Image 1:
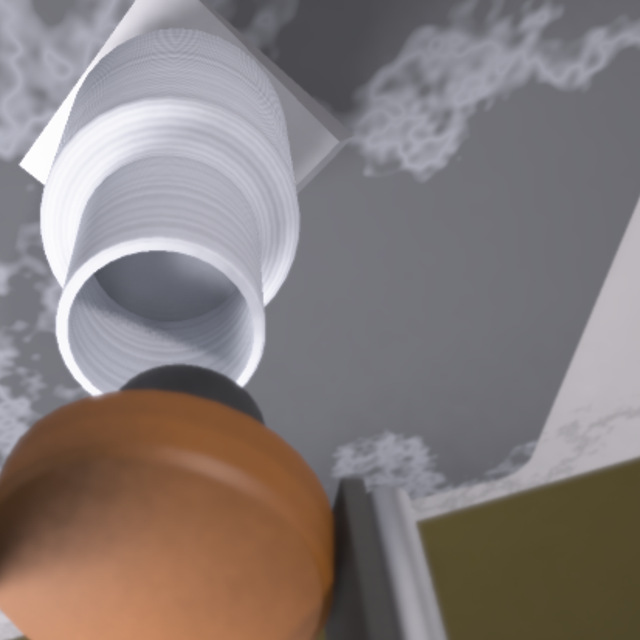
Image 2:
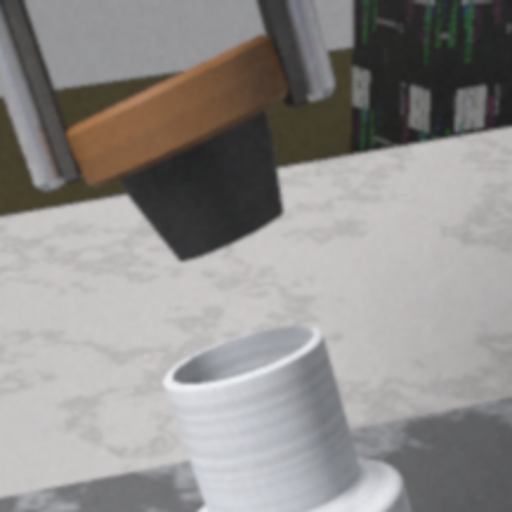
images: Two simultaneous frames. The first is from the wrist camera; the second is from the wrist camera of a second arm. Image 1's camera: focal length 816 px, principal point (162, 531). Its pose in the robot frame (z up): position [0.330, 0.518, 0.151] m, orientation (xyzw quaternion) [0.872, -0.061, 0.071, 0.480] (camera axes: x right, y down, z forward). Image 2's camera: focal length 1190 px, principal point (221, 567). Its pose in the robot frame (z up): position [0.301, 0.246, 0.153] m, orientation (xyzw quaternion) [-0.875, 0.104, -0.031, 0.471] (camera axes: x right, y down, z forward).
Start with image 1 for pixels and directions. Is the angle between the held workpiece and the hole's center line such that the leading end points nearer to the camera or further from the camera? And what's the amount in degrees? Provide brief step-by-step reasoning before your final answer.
Leading end at (186, 432)
20 mm back along its center line: (158, 547)
If it were straight, that would be at (181, 552)
The difference has a component of 3.1 px nearer to the camera
At about 6.37 px/mm, that's 3.1 / 6.37 = 0.5 mm
Its rear end leans asin(0.5 / 20) = 1° that way, so its leading end points further from the camera
Answer: Further, 1°
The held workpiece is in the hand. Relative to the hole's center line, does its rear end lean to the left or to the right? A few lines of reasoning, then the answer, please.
Leading end at (186, 432)
20 mm back along its center line: (158, 547)
If it were straight, that would be at (181, 552)
The difference has a component of 22.7 px to the left
At about 9.47 px/mm, that's 22.7 / 9.47 = 2.4 mm
Its rear end leans asin(2.4 / 20) = 7° that way, so its leading end points to the right
Answer: Left
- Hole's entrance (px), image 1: (160, 338)
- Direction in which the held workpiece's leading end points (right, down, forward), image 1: [0.16, -0.69, 0.70]
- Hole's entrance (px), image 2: (242, 355)
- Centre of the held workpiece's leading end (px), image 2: (230, 235)
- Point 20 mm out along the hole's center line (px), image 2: (207, 244)
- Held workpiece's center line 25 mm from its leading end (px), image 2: (167, 90)
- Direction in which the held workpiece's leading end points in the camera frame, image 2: [0.41, 0.83, 0.37]
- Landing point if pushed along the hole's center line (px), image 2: (264, 347)
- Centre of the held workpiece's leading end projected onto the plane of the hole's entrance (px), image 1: (190, 340)
